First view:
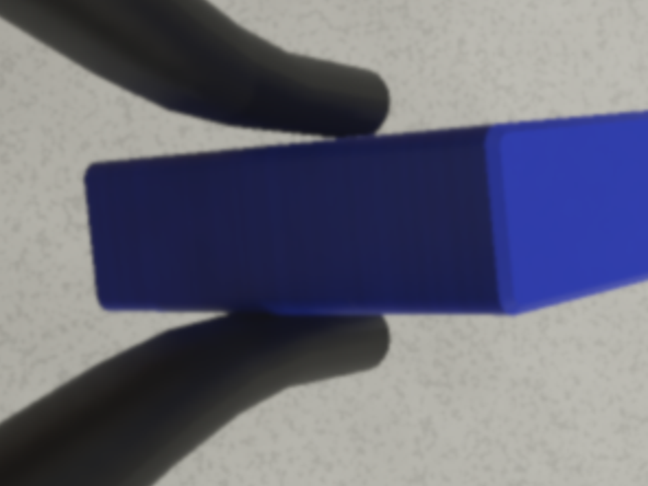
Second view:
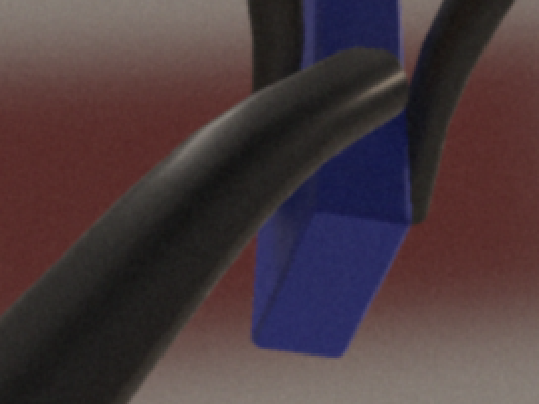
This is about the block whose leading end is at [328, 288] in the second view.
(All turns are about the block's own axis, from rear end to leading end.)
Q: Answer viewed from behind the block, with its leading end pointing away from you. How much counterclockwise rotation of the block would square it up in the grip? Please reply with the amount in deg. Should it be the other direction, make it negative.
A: -6
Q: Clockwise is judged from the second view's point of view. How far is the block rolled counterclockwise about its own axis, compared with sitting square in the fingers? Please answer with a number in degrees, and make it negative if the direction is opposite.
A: -6
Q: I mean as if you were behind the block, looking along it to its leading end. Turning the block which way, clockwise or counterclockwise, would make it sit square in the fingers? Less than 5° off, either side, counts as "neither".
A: clockwise
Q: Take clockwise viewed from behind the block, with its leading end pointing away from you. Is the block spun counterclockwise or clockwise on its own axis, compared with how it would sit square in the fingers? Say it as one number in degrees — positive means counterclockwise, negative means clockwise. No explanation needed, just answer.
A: 6
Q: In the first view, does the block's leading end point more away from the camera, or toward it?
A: away
